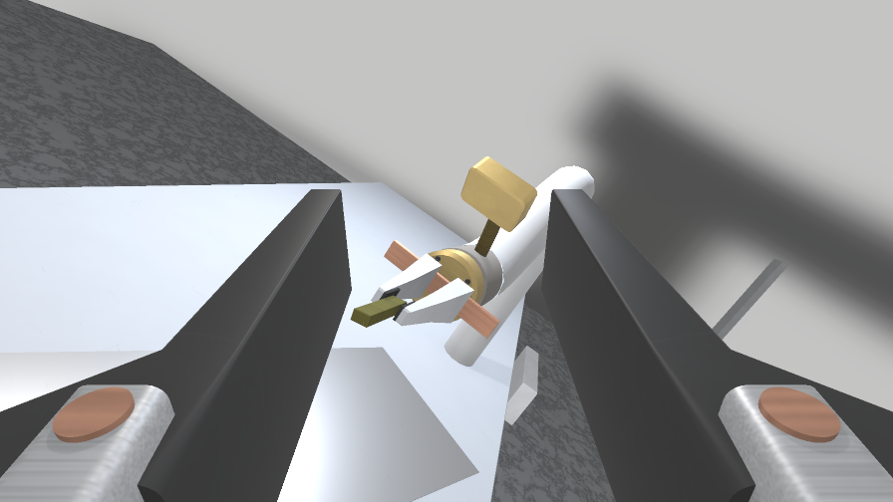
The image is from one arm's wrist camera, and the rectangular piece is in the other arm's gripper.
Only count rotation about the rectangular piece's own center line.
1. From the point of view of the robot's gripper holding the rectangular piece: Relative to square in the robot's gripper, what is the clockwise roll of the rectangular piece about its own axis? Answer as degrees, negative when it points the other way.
15
